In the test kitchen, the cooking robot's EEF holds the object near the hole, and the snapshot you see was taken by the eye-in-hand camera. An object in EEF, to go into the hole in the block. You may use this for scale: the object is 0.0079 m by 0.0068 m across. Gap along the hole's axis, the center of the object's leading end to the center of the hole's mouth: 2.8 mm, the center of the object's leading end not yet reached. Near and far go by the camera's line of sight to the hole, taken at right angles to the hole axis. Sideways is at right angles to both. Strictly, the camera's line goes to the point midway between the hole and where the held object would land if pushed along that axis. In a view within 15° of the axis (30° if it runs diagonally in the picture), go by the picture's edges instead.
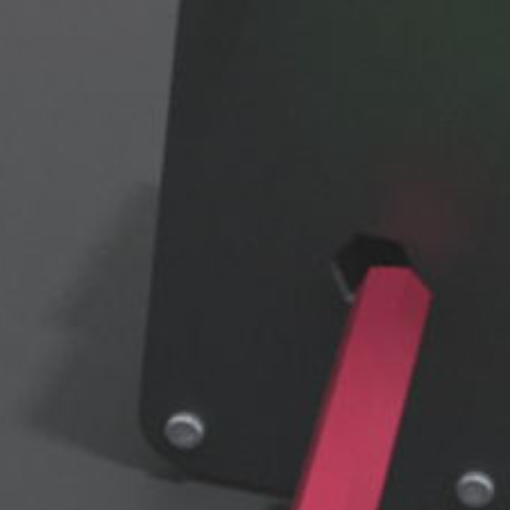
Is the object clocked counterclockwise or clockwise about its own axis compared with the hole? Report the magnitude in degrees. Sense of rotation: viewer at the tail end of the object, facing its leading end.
counterclockwise, 13°

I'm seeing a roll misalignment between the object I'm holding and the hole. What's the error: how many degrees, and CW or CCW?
13° CCW

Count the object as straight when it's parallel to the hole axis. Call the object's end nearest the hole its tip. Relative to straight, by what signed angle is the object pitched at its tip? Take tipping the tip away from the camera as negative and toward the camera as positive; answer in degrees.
+14°
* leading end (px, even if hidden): (394, 289)
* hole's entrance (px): (373, 271)
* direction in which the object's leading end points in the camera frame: [0.07, -0.69, 0.72]
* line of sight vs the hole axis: 28°
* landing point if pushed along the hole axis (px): (398, 277)
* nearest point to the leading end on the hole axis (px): (369, 283)
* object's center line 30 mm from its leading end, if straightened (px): (344, 440)
